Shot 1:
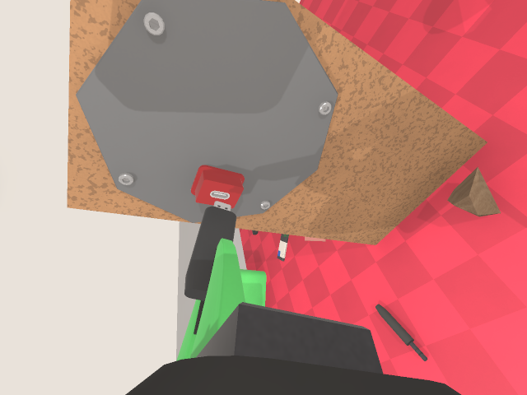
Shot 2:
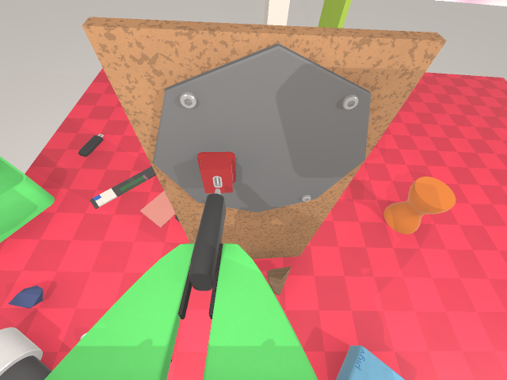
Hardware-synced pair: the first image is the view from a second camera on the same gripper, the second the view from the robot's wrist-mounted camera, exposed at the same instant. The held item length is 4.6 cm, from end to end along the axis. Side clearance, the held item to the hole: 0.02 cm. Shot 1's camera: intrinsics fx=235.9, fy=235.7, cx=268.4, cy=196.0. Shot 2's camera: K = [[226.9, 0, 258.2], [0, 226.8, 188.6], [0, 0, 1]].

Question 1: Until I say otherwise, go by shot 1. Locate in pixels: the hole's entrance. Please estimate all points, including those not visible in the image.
[220, 195]
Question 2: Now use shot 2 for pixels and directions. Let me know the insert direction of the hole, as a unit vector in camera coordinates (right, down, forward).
[-0.08, -0.83, 0.56]
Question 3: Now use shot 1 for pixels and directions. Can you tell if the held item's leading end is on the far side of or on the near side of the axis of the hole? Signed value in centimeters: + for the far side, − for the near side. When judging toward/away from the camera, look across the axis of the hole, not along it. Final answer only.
-0.04
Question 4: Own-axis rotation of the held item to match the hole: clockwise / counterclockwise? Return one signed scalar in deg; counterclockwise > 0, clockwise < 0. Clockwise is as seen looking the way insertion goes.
-3
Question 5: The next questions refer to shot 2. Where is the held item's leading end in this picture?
[218, 194]
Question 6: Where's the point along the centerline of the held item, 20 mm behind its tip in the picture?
[212, 225]
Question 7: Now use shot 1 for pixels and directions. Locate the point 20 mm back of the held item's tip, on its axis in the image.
[216, 236]
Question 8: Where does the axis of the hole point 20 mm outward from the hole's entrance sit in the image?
[225, 224]
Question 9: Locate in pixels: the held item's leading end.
[222, 204]
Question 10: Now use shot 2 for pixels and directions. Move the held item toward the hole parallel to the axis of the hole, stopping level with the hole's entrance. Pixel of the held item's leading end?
[218, 182]
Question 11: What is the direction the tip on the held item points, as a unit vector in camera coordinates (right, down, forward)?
[0.00, -0.66, 0.76]
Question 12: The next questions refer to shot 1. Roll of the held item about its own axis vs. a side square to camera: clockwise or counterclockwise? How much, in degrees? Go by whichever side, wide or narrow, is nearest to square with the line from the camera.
8° clockwise
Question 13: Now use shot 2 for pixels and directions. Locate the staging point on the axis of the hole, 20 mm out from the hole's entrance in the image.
[216, 216]
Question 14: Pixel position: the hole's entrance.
[217, 182]
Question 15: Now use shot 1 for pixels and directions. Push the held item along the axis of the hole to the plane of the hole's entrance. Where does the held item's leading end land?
[221, 194]
